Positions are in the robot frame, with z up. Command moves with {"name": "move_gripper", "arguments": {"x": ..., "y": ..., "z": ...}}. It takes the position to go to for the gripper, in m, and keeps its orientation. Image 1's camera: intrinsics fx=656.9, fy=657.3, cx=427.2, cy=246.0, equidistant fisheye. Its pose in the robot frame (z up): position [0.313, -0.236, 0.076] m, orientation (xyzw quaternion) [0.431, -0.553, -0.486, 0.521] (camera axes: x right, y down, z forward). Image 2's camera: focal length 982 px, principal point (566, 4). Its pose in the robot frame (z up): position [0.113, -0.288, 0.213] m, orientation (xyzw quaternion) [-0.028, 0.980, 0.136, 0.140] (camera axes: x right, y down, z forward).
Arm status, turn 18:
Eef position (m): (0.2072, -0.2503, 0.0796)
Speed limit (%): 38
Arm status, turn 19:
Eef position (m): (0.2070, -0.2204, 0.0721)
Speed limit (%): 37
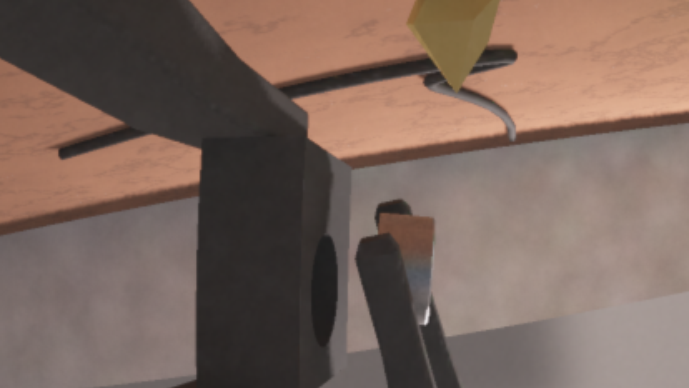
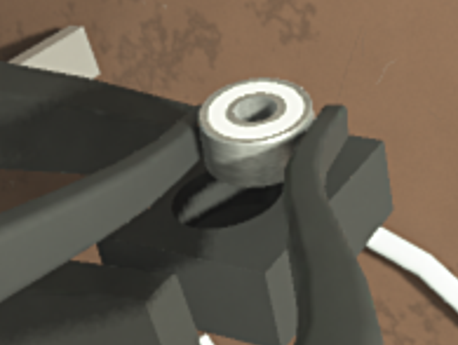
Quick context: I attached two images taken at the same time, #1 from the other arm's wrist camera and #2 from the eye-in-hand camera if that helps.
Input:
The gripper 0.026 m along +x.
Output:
{"name": "move_gripper", "arguments": {"x": 0.2330, "y": -0.2204, "z": 0.0721}}
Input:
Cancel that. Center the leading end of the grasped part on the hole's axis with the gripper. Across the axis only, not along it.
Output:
{"name": "move_gripper", "arguments": {"x": 0.2125, "y": -0.2197, "z": 0.0757}}
